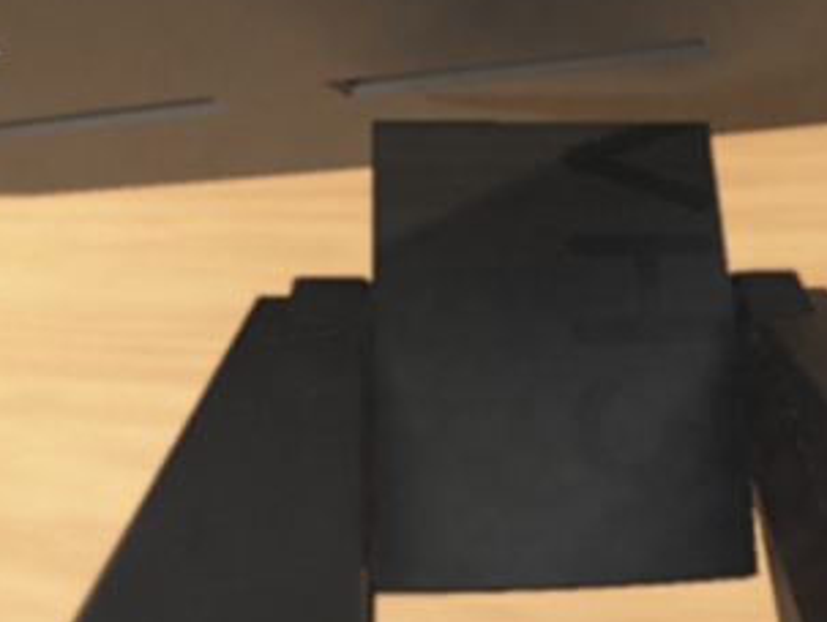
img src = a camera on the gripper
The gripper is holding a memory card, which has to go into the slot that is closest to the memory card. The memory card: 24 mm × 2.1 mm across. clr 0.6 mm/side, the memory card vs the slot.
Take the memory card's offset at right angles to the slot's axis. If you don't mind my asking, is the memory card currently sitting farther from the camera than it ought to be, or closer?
farther

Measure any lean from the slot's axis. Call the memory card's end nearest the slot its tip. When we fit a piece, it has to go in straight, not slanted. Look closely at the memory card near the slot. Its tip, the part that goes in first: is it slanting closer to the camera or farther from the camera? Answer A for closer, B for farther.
B

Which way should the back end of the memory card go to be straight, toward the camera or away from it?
Away from the camera, by 13.5°.

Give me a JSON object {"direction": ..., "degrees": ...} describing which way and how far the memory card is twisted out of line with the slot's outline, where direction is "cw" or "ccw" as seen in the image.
{"direction": "cw", "degrees": 23.4}

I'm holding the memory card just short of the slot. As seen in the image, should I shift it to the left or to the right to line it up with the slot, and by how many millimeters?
To the left, 1 mm

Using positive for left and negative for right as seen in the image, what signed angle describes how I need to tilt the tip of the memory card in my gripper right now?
-1.9°

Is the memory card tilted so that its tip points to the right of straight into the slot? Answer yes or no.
no

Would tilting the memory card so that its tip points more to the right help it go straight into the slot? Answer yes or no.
yes
